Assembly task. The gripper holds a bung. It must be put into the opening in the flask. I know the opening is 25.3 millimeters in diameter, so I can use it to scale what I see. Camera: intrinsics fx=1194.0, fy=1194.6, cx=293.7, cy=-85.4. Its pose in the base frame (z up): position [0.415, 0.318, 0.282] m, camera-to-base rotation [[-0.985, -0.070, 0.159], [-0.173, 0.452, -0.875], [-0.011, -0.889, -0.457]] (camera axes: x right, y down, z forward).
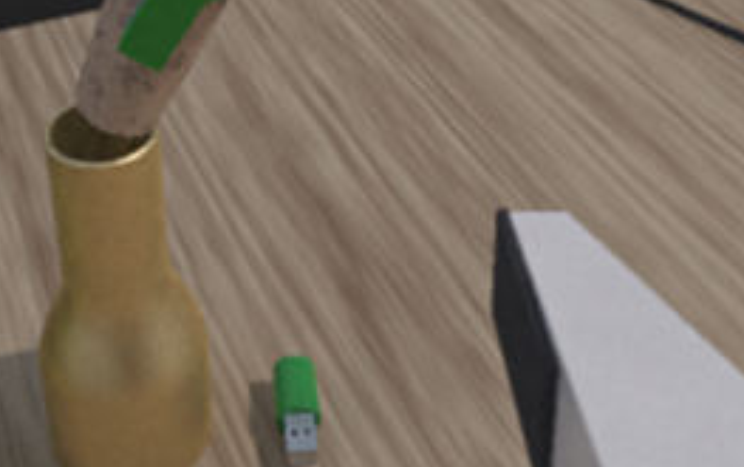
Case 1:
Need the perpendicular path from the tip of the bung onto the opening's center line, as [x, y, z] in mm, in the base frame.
[4.0, 1.1, 0.0]
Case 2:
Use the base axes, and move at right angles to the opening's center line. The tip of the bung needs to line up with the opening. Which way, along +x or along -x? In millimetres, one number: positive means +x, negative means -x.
4.0
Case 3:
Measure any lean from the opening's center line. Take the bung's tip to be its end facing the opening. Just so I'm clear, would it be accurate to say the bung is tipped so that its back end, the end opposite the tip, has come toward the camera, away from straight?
Yes
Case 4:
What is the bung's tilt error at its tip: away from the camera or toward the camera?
The tip is off by 5.8° away from the camera.
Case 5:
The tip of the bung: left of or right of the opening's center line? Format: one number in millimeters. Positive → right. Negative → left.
4.1
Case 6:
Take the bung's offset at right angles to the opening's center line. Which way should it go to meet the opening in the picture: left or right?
Left
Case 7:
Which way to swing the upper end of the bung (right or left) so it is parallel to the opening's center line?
Left
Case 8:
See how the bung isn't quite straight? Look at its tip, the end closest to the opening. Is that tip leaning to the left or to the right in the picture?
Left
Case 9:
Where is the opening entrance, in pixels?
[101, 129]
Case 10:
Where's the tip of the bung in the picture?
[116, 105]
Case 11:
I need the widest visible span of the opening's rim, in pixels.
105 px
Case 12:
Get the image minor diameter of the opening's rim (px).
63 px
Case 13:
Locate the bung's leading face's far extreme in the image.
[114, 78]
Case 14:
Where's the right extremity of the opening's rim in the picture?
[153, 122]
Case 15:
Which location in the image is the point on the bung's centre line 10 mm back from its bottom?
[130, 74]
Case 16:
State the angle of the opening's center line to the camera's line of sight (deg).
53.3 degrees
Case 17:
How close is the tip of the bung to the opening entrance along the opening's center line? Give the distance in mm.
6.6 mm
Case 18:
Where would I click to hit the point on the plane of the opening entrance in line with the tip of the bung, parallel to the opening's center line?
[118, 128]
